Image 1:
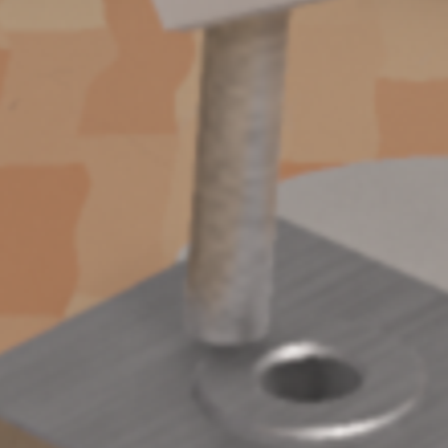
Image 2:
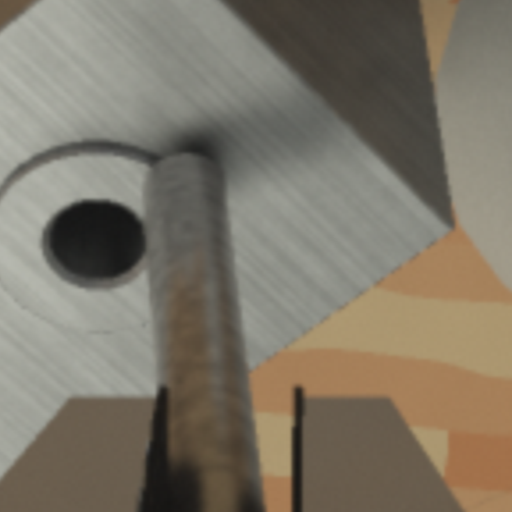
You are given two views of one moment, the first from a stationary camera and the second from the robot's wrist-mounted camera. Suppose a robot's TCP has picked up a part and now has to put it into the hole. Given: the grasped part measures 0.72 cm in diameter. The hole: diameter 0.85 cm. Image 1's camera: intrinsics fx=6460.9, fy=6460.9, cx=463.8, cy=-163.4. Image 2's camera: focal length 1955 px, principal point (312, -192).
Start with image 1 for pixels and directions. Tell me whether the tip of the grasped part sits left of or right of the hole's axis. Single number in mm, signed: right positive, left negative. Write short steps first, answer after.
Tip at (225, 327), hole at (310, 373)
Gap along the axis ≈ 0.6 mm
Pushed straight in, it lands at (225, 333)
Its miss has a component of 84.4 px left
Scale that way ≈ 11.81 px/mm
Offset = 84.4 / 11.81 = 7.1 mm
So: -7.1
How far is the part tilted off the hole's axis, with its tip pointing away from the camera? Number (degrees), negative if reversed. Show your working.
Tip at (225, 327)
20 mm back along its center line: (240, 109)
If it were straight, that would be at (222, 119)
The difference has a component of 11.1 px away from the camera
At about 5.53 px/mm, that's 11.1 / 5.53 = 2.0 mm
Its back end leans asin(2.0 / 20) = 6° that way, so its tip points towards the camera
So: -6
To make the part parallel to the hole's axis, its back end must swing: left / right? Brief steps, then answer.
Tip at (225, 327)
20 mm back along its center line: (240, 109)
If it were straight, that would be at (222, 119)
The difference has a component of 18.0 px right
At about 11.92 px/mm, that's 18.0 / 11.92 = 1.5 mm
Its back end leans asin(1.5 / 20) = 4° that way, so its tip points left
So: left
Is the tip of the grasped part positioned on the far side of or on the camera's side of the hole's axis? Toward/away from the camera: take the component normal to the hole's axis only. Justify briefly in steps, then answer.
Image 1: tip at (225, 327), hole at (310, 373)
Image 2: tip at (183, 186), hole at (97, 244)
Let g be the gap along the axis, d the offset away from image 1's camera, and s the offset to the right in image 1
s ≈ -7.1 mm
In image 1 it looks 4.0 mm out along the axis: 0.87 g + 0.5 d = 4.0
In image 2 it looks 6.7 mm across the axis (right is positive): 1.0 d + 0.04 s = 6.7
Solving: g = 0.6 mm, d = 7.0 mm
So: far side
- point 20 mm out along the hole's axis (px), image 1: (308, 163)
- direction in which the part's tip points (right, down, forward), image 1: [-0.08, 0.94, 0.33]
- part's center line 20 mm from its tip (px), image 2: (200, 356)
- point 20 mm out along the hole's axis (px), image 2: (79, 403)
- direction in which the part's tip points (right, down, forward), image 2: [-0.12, -0.49, 0.87]
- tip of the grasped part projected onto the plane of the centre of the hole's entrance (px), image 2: (184, 182)
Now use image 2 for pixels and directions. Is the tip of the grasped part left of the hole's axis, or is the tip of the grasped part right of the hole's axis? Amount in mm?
7.0 mm right
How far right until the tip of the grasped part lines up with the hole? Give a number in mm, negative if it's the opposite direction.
-7.0
